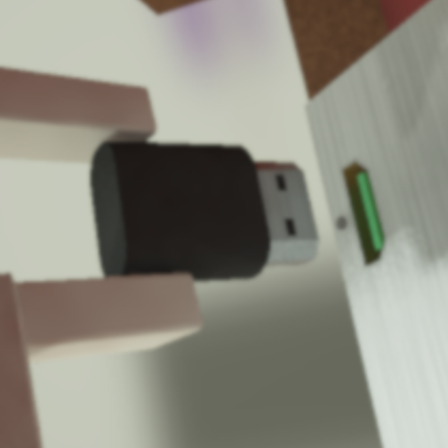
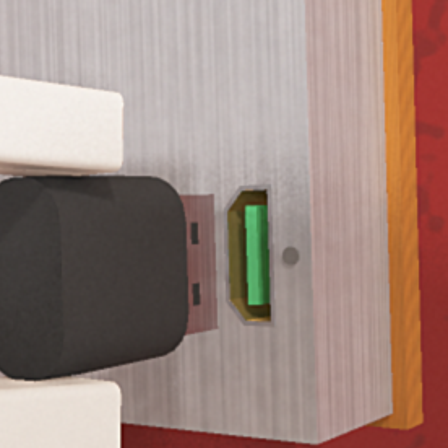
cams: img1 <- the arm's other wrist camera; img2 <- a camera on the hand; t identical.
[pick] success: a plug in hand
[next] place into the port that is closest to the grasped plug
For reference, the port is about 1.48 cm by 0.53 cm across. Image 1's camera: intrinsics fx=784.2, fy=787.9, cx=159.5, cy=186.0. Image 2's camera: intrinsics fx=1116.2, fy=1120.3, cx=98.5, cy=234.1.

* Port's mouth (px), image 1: [365, 210]
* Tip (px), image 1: [303, 210]
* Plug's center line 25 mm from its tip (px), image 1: [134, 211]
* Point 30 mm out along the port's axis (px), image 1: [174, 211]
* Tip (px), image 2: [198, 261]
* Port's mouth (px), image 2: [248, 255]
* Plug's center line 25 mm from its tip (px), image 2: [47, 276]
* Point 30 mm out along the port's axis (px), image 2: [84, 272]
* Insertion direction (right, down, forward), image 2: [0.61, -0.04, 0.79]
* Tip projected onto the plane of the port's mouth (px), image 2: [248, 256]
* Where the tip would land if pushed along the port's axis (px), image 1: [364, 210]
